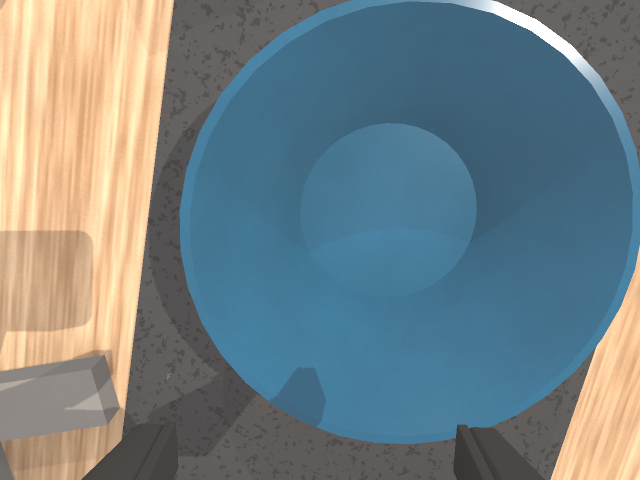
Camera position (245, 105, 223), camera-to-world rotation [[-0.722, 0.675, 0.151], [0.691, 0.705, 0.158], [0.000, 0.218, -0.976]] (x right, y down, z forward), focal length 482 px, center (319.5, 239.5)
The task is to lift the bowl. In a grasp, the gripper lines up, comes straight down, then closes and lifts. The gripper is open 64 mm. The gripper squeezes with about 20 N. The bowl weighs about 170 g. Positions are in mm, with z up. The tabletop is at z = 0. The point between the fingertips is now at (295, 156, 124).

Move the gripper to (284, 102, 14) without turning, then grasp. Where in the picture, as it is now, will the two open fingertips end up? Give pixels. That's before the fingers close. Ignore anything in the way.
(177, 190) and (325, 191)

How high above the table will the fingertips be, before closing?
14 mm

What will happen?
It swings in the fingers, since they grip too far from its center of mass.

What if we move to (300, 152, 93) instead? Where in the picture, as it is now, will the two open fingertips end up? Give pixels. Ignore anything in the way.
(189, 380) and (406, 383)

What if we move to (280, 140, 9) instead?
(246, 243) and (387, 244)
